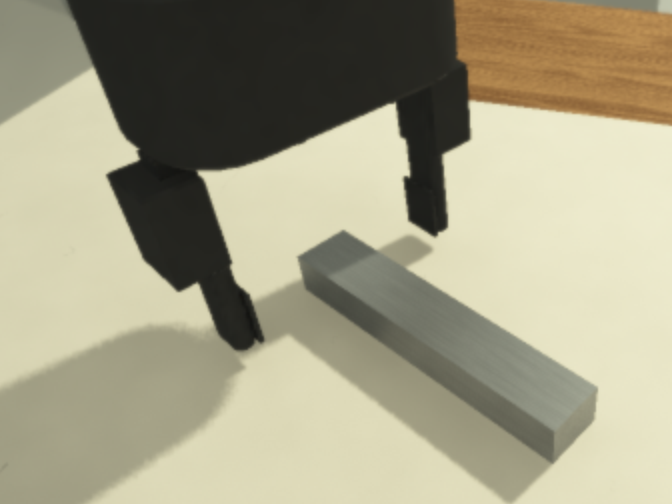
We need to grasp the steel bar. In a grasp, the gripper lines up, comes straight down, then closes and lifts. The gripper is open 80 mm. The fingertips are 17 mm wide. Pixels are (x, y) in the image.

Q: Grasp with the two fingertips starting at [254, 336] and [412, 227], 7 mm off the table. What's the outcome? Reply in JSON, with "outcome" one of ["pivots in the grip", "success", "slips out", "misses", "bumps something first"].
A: {"outcome": "success"}
